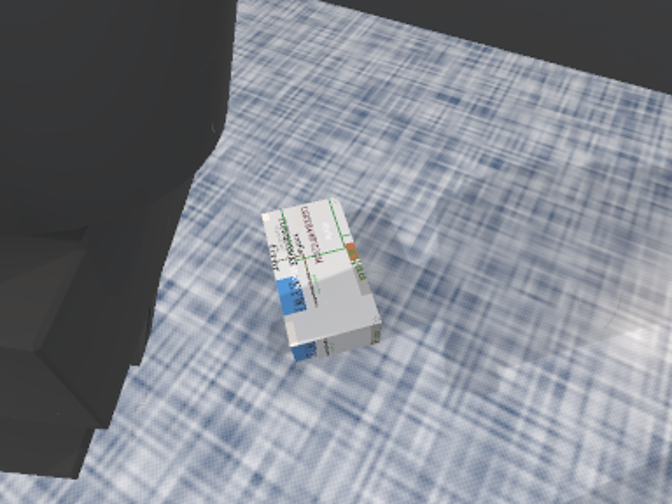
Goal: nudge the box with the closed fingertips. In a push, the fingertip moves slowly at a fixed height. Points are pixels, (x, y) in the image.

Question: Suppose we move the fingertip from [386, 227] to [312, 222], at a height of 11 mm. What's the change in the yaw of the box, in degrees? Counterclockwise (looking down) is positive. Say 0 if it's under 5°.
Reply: 27
